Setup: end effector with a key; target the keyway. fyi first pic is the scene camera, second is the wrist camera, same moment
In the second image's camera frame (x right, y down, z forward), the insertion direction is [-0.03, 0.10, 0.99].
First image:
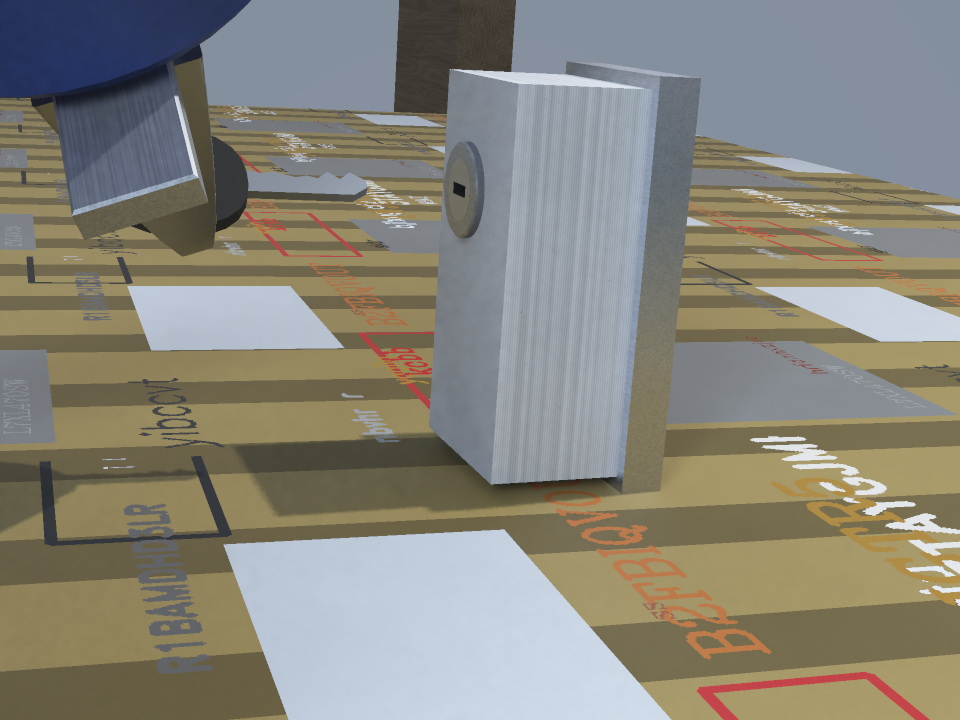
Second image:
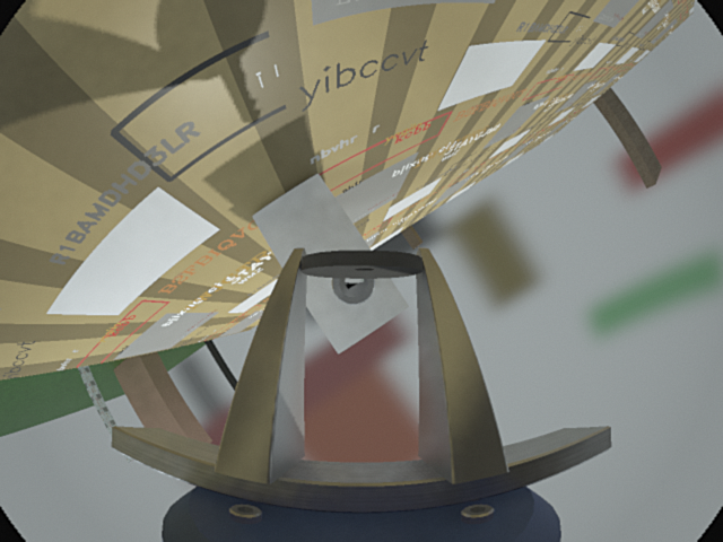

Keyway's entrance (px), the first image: (459, 189)
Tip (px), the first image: (365, 187)
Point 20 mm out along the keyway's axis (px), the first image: (363, 188)
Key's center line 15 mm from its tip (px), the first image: (290, 184)
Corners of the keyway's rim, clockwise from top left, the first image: (453, 181), (465, 186), (464, 198), (453, 193)
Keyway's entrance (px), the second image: (353, 283)
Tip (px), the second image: (353, 280)
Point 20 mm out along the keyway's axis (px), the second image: (353, 279)
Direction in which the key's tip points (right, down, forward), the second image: [-0.08, 0.11, 0.99]
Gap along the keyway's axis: 19.5 mm
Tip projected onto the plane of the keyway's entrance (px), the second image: (353, 283)
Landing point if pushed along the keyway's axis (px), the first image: (459, 189)

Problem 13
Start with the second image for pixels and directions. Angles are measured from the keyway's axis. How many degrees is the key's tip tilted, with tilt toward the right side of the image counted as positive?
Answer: -3°

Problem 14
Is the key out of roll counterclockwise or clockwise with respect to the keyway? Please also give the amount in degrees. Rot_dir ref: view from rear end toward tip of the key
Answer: 34° clockwise

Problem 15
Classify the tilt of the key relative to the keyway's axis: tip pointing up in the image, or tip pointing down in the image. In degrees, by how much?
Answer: 1° down

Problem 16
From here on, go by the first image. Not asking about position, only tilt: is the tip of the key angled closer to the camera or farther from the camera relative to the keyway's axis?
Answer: Closer

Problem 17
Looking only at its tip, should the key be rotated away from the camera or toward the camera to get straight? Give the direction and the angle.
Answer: Away from the camera, 2°
